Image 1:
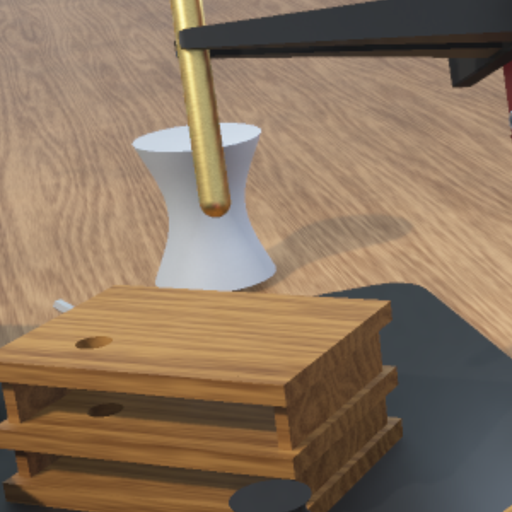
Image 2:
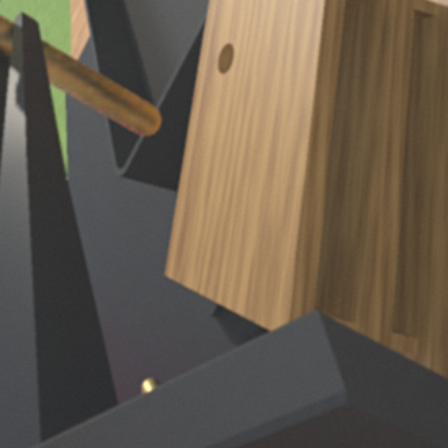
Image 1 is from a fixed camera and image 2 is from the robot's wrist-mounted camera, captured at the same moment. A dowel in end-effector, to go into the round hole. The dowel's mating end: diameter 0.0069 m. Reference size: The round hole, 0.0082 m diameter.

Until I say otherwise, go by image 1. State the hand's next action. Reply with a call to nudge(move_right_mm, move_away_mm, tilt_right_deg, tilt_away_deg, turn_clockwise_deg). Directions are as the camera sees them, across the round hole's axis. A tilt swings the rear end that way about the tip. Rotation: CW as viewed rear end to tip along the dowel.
nudge(-30.6, -3.7, 0, -19, 0)
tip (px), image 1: [217, 217]
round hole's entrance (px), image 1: [93, 342]
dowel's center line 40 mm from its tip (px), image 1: [191, 38]
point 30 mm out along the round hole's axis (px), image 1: [71, 211]
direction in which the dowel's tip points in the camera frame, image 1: [0.14, 0.99, 0.03]
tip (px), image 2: [155, 125]
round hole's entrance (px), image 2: [225, 58]
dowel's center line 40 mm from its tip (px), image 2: [7, 39]
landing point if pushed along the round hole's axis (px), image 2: [256, 153]
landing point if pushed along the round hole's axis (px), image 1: [230, 318]
